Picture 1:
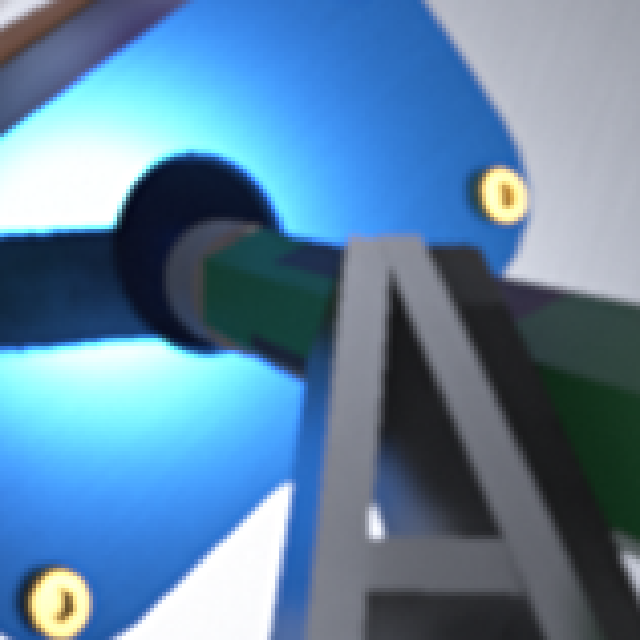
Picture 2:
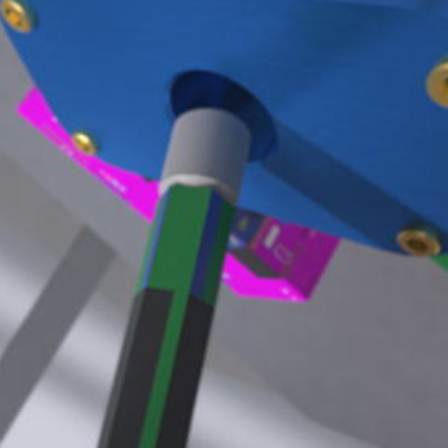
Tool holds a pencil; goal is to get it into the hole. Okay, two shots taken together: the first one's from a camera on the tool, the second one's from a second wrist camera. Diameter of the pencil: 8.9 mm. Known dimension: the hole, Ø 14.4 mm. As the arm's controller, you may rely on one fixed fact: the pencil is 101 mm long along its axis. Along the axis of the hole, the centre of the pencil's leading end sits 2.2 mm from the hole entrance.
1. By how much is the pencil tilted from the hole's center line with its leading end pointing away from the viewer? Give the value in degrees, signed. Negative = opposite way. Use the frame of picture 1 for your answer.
18

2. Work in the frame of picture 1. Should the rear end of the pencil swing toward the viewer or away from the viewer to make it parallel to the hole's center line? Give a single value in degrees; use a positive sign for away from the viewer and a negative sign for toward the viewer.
18

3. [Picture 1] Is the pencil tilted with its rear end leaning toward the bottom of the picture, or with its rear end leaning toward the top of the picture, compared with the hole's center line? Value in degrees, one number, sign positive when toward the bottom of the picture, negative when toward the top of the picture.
4

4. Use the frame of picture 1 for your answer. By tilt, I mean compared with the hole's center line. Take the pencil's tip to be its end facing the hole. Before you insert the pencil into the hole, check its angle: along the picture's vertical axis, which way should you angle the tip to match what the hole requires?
Down

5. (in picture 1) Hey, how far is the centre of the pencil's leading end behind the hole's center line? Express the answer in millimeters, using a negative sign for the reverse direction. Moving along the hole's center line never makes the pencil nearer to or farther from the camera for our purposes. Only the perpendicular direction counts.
0.4
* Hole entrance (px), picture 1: (201, 251)
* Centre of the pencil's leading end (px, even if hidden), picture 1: (221, 280)
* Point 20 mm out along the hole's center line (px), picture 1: (370, 258)
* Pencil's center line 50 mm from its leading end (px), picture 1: (542, 396)
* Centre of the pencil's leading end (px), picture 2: (213, 127)
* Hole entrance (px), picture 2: (218, 123)
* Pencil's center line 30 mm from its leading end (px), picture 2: (156, 377)
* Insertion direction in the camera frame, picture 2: [0.53, -0.82, 0.24]
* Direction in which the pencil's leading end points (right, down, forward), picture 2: [0.23, -0.94, 0.25]
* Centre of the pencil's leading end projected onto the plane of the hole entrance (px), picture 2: (222, 113)
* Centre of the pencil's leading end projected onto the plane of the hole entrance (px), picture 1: (206, 279)
